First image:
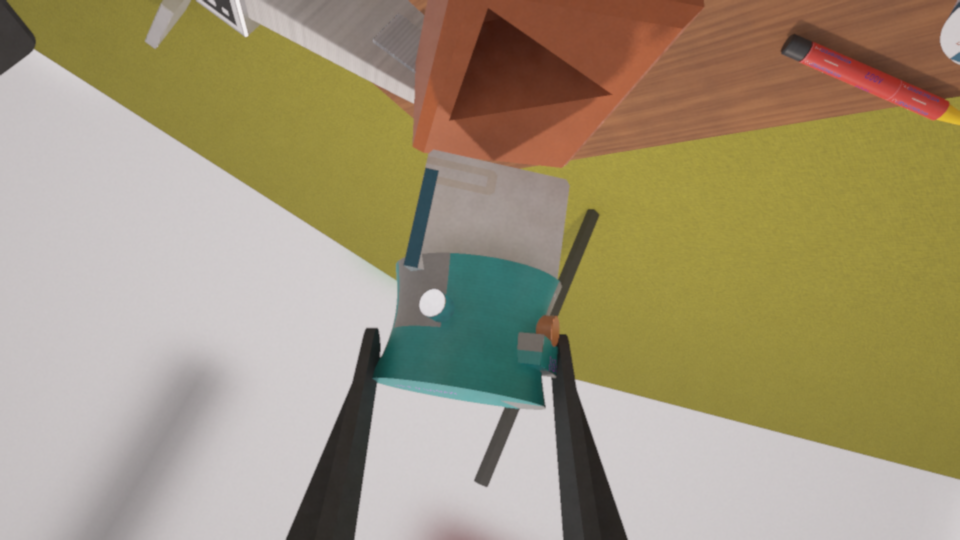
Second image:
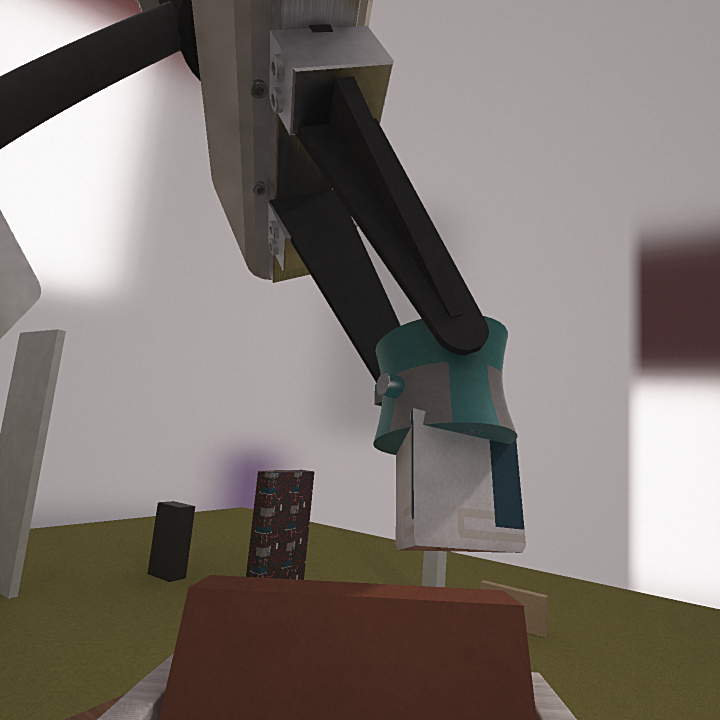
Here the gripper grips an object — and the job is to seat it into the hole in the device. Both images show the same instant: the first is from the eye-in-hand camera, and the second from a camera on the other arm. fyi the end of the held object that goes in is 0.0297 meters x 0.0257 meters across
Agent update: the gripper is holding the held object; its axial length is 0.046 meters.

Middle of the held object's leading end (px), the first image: (493, 181)
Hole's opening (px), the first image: (516, 80)
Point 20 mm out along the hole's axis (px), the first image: (518, 181)
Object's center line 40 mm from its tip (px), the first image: (461, 361)
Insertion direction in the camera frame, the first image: [0.00, -0.96, 0.27]
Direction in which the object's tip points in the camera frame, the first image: [0.17, -0.94, 0.31]
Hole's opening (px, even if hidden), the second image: (325, 591)
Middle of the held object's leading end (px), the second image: (444, 549)
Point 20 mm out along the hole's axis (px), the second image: (333, 491)
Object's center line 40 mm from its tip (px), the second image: (439, 370)
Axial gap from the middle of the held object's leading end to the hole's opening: 9.3 mm
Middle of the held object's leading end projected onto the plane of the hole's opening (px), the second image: (446, 599)
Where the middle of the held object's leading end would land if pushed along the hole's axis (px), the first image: (493, 143)
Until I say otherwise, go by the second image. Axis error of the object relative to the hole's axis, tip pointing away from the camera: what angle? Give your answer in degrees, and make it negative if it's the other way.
10
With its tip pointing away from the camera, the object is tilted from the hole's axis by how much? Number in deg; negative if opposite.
10
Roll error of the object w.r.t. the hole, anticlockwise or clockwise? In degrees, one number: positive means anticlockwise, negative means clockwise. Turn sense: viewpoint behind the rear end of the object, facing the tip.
35
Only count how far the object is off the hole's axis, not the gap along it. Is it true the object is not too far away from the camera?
No
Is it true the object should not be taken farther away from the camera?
Yes
